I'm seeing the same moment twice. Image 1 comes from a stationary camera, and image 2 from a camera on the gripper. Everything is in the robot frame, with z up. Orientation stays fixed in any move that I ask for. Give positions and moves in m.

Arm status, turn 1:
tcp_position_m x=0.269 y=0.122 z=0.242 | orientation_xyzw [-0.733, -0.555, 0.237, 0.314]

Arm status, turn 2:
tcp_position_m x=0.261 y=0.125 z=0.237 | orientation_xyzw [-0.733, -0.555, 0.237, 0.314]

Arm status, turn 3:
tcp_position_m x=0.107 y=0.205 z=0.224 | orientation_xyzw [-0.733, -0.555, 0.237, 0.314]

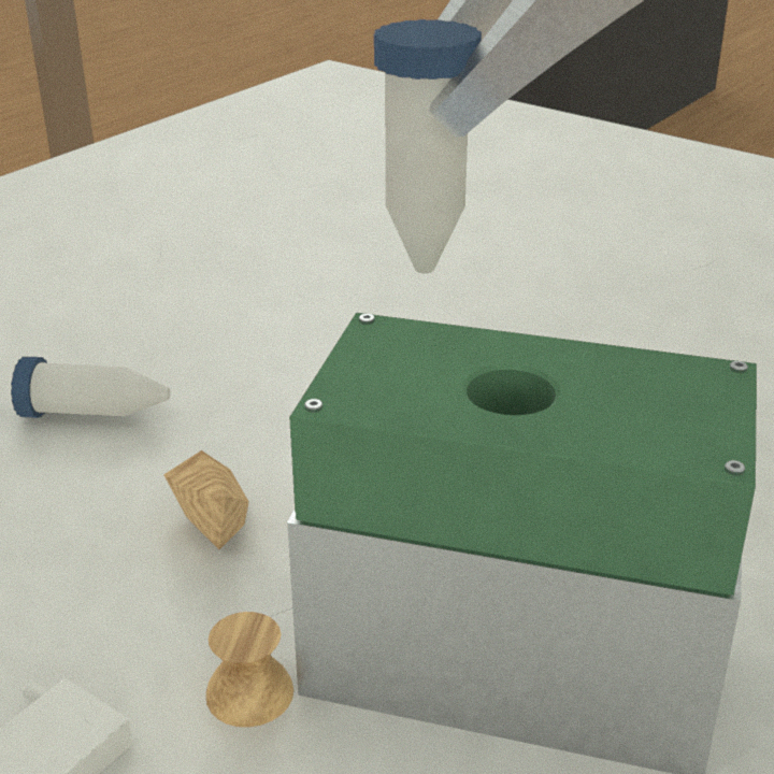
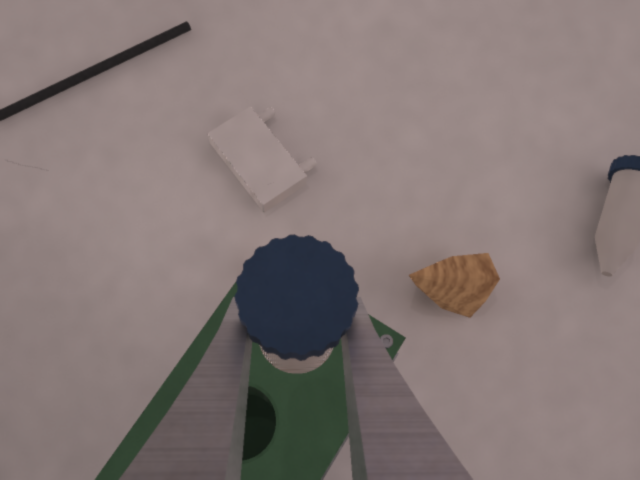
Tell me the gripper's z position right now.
0.224 m

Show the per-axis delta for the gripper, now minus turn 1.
x=-0.162 y=0.083 z=-0.018
